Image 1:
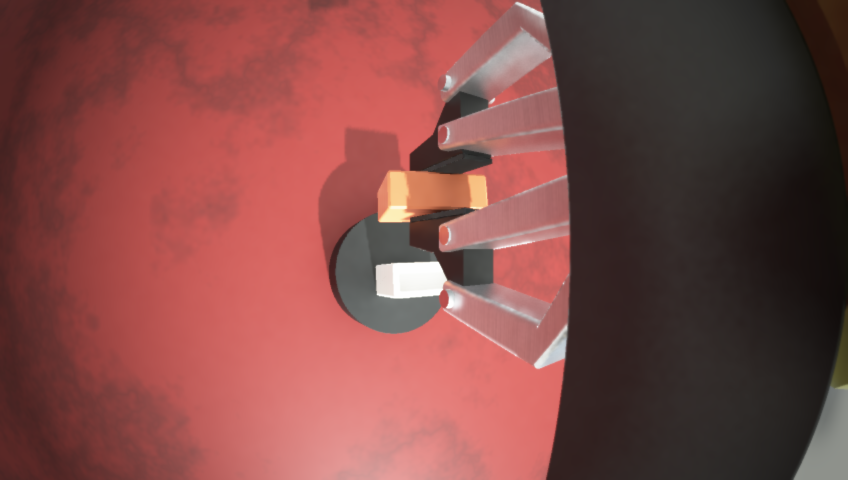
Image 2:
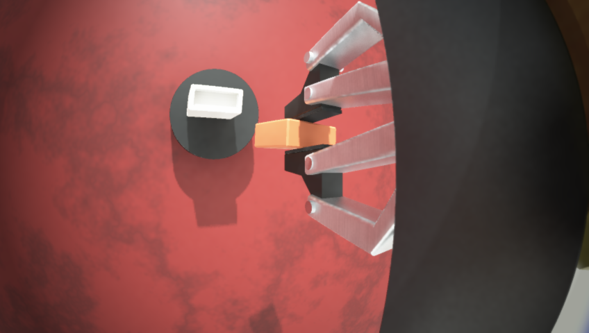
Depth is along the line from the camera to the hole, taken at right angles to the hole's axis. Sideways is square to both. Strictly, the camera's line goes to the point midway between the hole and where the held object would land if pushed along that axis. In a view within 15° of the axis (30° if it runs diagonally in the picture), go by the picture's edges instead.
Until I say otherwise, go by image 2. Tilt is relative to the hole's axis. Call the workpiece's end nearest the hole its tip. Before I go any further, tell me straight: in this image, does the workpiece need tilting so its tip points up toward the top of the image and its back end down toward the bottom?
No
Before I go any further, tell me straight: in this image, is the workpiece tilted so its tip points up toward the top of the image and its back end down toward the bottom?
Yes
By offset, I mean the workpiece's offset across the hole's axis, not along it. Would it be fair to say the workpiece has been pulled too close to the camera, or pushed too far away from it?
pushed
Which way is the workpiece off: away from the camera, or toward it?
away
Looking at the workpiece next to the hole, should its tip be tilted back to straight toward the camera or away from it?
Its tip should be tilted back away from the camera.
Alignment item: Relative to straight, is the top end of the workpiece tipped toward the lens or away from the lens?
The top end is tipped 10° away from the lens.
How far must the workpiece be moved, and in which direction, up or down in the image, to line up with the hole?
35 mm up
